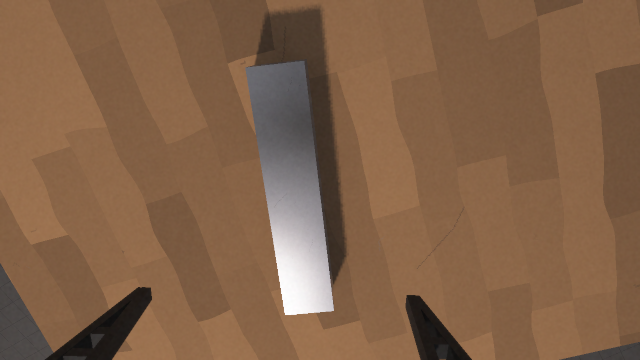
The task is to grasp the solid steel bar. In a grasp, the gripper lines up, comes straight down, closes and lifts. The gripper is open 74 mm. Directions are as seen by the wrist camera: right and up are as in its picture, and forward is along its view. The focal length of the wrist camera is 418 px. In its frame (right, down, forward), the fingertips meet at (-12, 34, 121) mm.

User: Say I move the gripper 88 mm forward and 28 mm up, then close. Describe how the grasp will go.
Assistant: It's held firmly, and lifts cleanly.

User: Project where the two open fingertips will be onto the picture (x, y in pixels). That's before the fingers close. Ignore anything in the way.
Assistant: (222, 190) and (370, 194)

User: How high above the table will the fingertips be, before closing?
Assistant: 11 mm

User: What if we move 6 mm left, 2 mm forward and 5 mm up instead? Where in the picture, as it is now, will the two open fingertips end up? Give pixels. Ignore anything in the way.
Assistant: (133, 273) and (384, 281)

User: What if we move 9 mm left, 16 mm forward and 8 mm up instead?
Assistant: (143, 256) and (367, 263)

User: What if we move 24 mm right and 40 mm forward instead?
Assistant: (253, 265) and (446, 271)

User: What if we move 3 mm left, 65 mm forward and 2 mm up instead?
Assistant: (203, 249) and (369, 253)

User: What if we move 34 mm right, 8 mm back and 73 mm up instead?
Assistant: (265, 35) and (537, 42)

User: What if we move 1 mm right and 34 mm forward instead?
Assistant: (191, 268) and (391, 274)
